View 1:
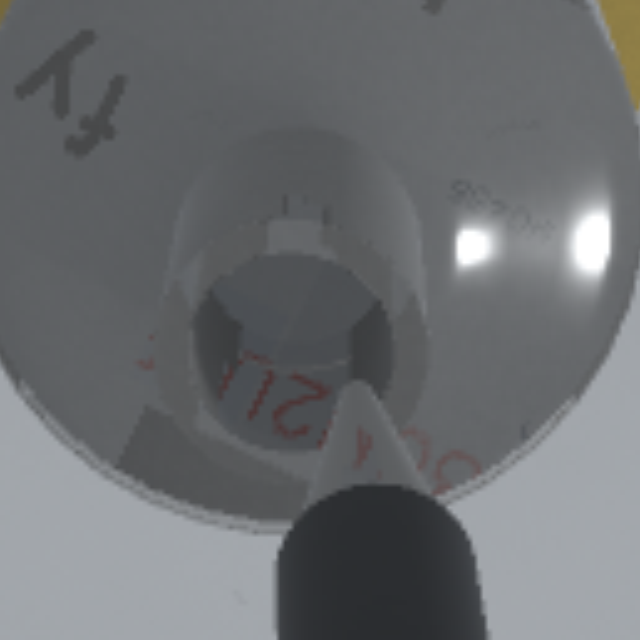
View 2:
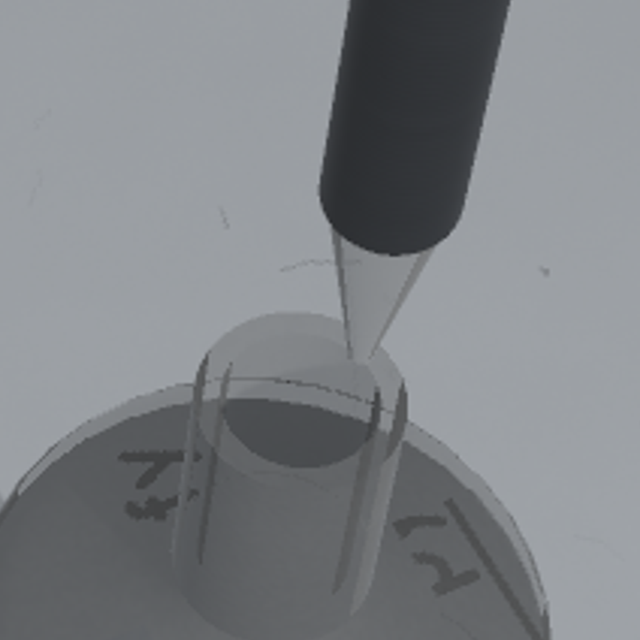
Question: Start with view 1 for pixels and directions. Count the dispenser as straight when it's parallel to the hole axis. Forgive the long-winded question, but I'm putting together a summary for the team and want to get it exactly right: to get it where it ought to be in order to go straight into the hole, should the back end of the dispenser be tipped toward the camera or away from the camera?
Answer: Toward
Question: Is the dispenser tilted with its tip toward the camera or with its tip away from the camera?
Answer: It's tilted 5° with its tip toward the camera.
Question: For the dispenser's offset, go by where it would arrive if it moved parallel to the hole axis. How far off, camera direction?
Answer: 0.6 mm too close to the camera.
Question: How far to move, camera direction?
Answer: 0.6 mm away from the camera.
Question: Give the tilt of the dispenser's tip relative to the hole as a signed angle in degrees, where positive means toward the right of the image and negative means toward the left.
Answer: -2°
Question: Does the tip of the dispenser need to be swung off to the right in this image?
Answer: Yes.
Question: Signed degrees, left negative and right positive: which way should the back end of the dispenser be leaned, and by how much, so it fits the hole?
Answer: -2°
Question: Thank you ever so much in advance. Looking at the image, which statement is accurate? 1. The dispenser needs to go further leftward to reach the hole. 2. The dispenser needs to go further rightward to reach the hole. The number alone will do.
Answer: 1
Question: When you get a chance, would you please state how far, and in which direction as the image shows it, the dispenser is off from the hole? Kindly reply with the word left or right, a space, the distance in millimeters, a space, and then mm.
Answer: right 3.8 mm
